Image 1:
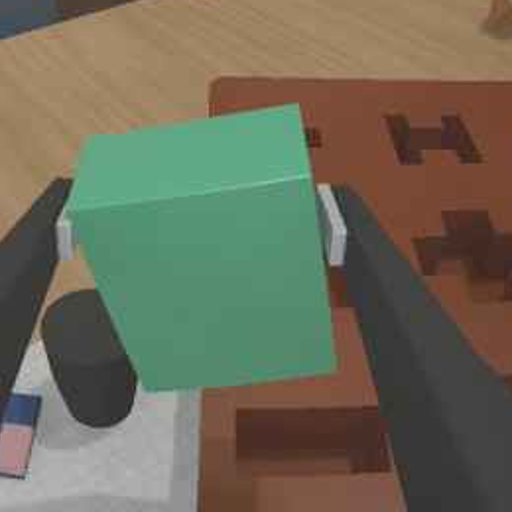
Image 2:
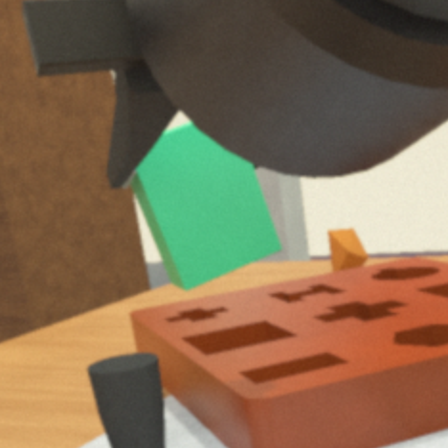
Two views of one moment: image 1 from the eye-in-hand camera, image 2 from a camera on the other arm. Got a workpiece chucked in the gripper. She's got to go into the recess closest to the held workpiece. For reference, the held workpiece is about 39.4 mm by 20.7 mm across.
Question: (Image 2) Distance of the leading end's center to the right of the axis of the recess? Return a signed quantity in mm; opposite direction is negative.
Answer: -20.3

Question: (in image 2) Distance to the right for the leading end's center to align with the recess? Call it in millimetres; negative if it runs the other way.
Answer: 20.3

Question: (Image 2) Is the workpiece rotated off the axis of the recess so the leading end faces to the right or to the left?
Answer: right

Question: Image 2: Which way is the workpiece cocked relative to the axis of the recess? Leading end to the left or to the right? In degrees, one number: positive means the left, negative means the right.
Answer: -12

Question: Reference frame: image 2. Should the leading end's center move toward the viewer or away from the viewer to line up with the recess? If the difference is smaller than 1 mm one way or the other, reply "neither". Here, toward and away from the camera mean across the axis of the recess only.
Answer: away

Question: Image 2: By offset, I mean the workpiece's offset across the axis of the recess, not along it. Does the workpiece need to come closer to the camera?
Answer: No.

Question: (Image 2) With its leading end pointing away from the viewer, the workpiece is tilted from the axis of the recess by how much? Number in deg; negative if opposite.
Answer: 4

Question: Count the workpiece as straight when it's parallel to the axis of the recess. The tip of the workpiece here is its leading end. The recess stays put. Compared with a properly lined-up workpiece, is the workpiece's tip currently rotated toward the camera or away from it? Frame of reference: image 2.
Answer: The tip is rotated 4° away from the camera.

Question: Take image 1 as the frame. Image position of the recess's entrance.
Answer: (312, 441)

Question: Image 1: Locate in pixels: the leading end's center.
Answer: (239, 346)

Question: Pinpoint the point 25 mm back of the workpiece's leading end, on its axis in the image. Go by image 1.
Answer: (217, 268)

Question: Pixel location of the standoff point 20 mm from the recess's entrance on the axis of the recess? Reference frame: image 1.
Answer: (323, 400)

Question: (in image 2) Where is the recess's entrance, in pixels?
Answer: (293, 367)

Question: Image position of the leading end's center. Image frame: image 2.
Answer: (226, 267)

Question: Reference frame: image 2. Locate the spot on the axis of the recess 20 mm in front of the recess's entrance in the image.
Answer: (287, 319)

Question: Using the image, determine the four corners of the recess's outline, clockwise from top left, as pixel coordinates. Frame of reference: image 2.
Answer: (237, 372), (327, 351), (350, 362), (255, 384)

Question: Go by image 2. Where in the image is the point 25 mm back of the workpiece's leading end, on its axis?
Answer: (202, 203)

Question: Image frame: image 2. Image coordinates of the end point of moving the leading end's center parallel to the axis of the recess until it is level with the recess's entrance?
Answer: (243, 380)

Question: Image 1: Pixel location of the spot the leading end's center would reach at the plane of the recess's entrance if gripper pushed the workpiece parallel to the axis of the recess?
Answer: (228, 446)
